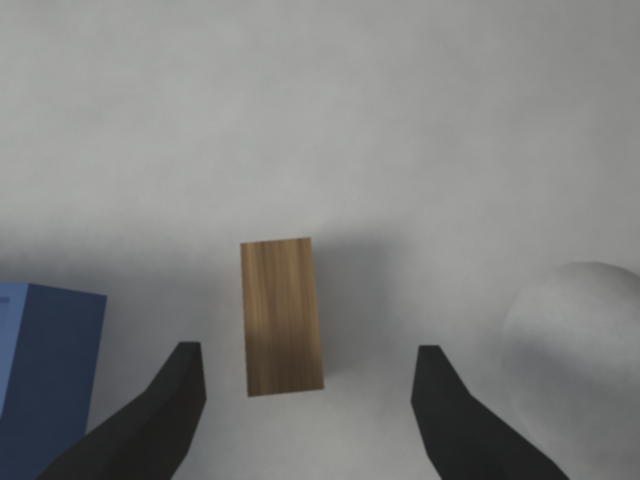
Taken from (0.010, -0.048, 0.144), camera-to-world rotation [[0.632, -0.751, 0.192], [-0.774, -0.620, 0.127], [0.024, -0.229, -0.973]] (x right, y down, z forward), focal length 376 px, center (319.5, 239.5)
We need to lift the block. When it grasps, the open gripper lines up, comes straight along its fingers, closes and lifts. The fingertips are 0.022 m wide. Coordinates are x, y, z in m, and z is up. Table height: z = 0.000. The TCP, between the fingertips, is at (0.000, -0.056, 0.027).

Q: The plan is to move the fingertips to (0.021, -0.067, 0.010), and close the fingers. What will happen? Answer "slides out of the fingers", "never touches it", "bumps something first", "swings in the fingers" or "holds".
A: bumps something first

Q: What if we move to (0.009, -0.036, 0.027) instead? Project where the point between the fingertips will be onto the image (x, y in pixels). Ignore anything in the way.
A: (278, 305)

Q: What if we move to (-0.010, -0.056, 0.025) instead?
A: (287, 401)

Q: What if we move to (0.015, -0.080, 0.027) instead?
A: (405, 385)

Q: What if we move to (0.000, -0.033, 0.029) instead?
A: (251, 324)

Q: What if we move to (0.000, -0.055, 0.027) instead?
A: (306, 371)

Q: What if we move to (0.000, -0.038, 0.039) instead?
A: (259, 335)
